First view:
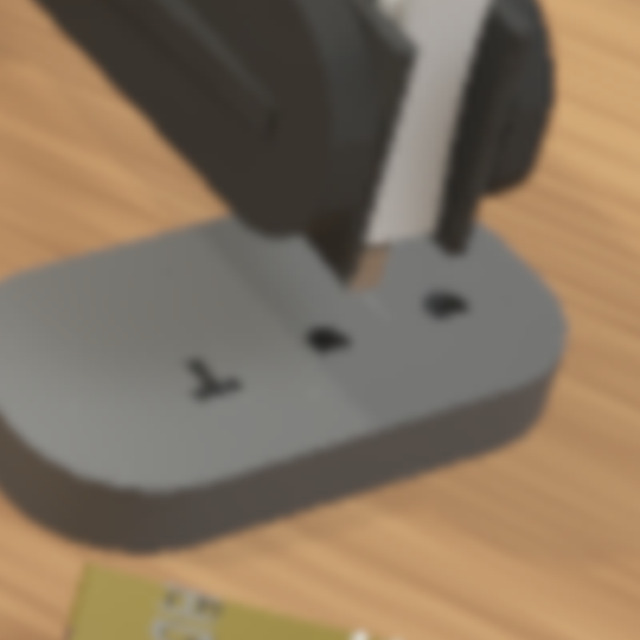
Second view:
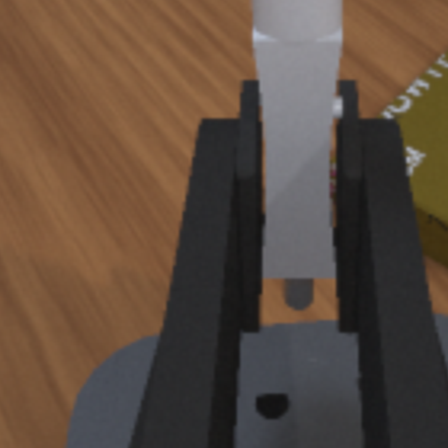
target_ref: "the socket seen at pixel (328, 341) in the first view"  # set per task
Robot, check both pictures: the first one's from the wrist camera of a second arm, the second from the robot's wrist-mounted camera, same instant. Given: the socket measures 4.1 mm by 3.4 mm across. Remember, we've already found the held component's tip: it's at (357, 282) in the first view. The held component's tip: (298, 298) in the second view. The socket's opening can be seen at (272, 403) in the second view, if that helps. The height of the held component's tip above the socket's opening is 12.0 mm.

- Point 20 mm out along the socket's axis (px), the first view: (376, 164)
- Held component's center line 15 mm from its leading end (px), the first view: (395, 141)
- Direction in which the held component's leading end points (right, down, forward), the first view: [-0.06, 0.78, 0.63]
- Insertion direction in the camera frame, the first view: [-0.06, 0.77, 0.64]
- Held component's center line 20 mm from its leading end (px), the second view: (298, 174)
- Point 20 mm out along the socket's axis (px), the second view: (269, 289)
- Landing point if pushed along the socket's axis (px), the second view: (298, 363)
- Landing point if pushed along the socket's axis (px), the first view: (328, 387)

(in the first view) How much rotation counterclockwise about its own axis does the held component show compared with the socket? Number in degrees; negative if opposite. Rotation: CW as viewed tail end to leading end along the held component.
-5

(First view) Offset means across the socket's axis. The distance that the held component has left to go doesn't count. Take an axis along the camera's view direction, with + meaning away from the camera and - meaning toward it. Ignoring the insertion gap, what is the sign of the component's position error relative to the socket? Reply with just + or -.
-

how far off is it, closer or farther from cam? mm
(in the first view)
closer, 6 mm

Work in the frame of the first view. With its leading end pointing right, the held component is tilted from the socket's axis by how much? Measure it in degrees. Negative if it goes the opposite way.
0

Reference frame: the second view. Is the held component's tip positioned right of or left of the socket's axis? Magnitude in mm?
3 mm right
